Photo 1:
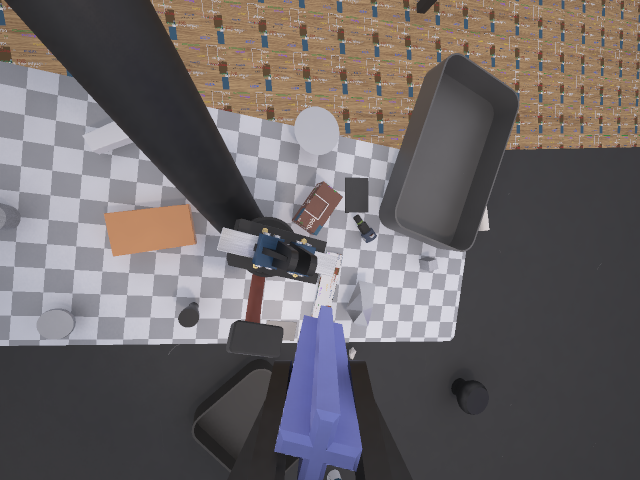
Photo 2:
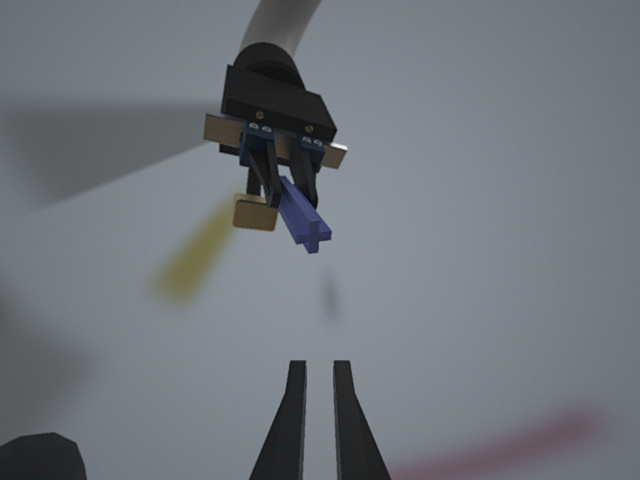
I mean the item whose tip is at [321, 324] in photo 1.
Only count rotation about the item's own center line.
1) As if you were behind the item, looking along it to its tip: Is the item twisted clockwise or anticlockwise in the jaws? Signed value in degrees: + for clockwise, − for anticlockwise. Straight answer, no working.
+13.9
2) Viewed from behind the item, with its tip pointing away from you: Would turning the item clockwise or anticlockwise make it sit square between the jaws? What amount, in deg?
Anticlockwise, 13.9 degrees
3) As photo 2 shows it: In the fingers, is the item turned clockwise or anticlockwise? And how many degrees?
Anticlockwise, 13.9 degrees
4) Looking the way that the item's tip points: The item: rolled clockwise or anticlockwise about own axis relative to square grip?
Clockwise
